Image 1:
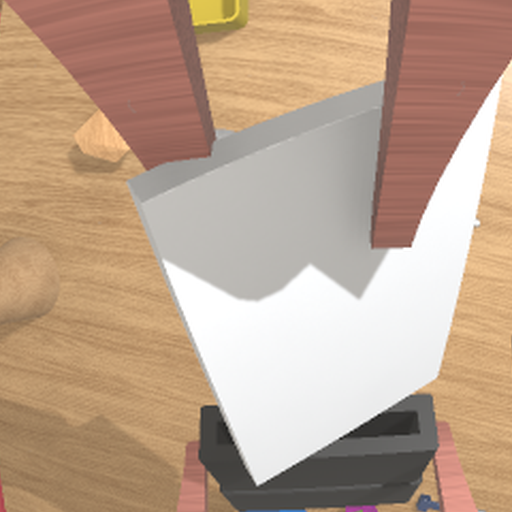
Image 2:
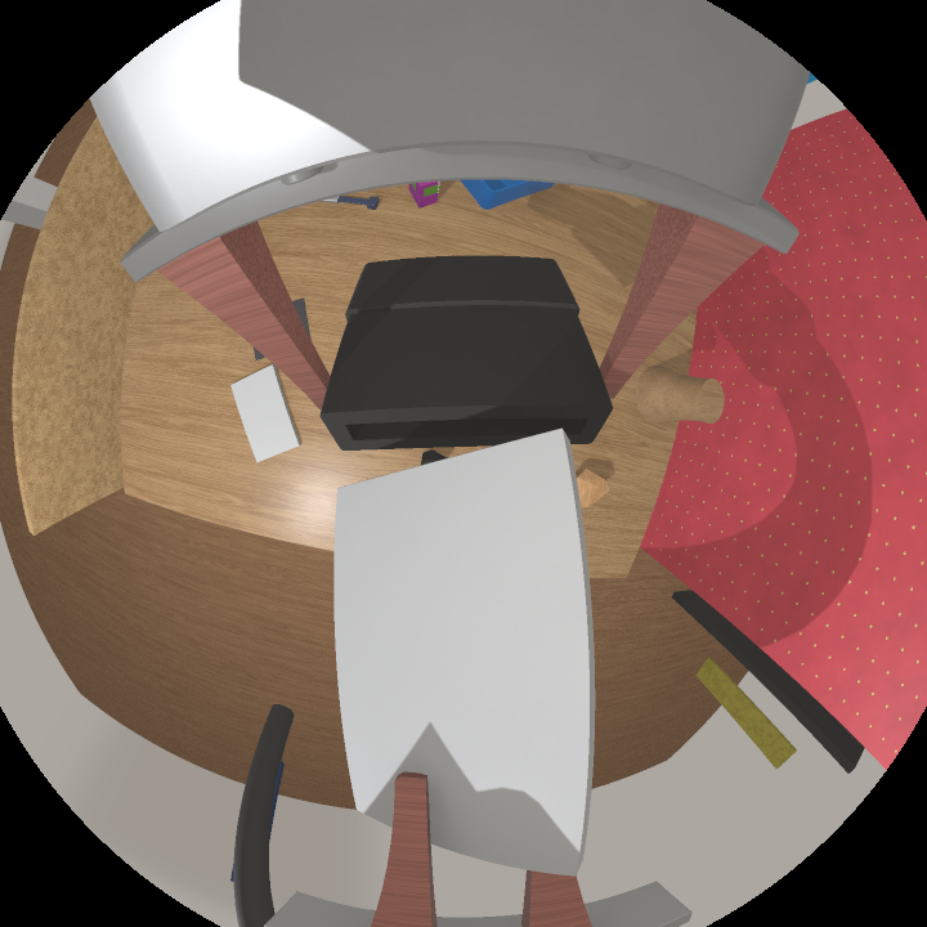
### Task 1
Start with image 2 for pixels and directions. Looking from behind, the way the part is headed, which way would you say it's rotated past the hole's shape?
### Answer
Counterclockwise.
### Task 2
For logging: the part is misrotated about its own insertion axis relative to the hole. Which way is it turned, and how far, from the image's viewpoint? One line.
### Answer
counterclockwise 30 degrees
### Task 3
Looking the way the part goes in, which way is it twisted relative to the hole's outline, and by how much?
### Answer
Counterclockwise, 30°
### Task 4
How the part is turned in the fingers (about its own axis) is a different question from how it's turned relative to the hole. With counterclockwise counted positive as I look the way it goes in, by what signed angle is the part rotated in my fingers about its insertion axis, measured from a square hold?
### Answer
29°
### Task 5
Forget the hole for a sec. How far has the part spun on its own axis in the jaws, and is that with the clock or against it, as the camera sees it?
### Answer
29 degrees against the clock
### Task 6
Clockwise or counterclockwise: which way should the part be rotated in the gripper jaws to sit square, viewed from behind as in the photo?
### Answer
Clockwise
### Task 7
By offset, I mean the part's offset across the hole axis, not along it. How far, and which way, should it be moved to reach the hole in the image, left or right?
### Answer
8.4 mm right
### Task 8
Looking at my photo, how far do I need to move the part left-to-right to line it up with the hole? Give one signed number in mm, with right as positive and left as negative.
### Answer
+8.4 mm
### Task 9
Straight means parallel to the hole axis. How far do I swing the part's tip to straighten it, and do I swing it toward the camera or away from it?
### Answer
6°, away from the camera
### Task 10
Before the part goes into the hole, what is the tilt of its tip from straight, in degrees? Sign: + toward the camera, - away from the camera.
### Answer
+6°
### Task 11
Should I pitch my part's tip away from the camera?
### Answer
Yes.
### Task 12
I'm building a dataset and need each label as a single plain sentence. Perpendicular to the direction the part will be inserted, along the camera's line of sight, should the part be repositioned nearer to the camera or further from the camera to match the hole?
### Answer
It should be repositioned further from the camera.
